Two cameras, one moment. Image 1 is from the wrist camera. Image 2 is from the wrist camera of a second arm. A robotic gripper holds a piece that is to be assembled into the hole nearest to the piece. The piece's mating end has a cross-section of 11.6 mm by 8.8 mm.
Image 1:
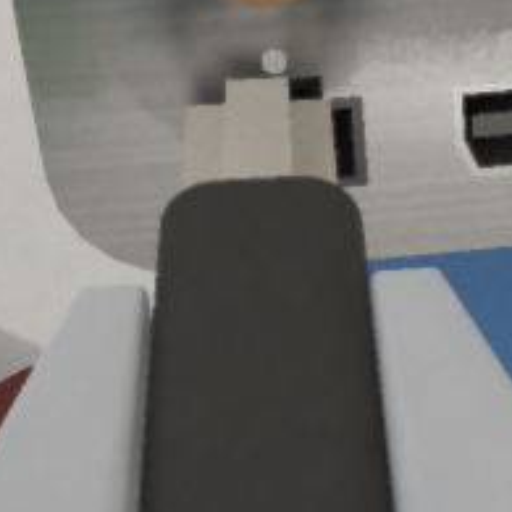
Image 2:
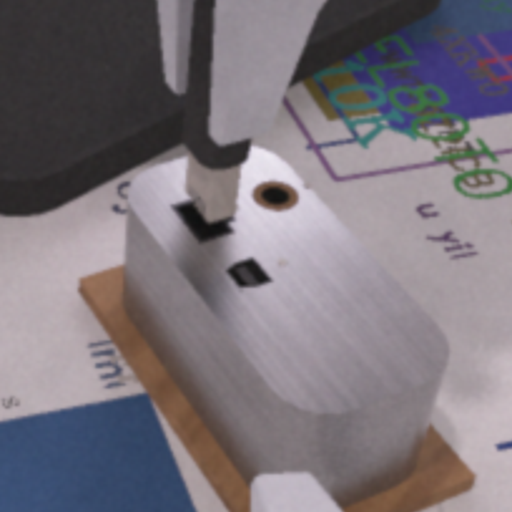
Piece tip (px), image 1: (260, 135)
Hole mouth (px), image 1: (283, 148)
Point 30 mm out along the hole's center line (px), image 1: (294, 378)
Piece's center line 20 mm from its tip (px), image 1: (262, 280)
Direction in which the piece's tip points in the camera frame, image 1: [-0.05, -0.47, 0.88]
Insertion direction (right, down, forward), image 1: [-0.05, -0.47, 0.88]
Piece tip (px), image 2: (209, 203)
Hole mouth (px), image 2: (202, 219)
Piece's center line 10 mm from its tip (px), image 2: (213, 167)
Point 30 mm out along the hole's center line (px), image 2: (213, 106)
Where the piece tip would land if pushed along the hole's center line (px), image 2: (208, 211)
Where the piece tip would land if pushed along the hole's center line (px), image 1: (260, 122)
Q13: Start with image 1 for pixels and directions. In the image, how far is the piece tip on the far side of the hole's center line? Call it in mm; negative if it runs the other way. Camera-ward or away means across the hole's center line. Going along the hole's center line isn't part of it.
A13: -2.6
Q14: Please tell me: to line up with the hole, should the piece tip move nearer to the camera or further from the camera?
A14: Further
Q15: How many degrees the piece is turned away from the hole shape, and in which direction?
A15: 2° clockwise
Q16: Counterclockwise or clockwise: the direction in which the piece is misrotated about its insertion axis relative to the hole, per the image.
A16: clockwise
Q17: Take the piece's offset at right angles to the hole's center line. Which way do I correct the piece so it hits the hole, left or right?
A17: right
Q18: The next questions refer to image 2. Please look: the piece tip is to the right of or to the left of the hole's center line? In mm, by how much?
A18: 1.3 mm right
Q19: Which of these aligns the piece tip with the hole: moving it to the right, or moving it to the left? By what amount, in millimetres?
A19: 1.3 mm left
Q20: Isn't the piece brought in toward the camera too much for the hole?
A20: No
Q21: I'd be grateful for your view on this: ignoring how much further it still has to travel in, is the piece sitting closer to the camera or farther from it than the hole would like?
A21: farther
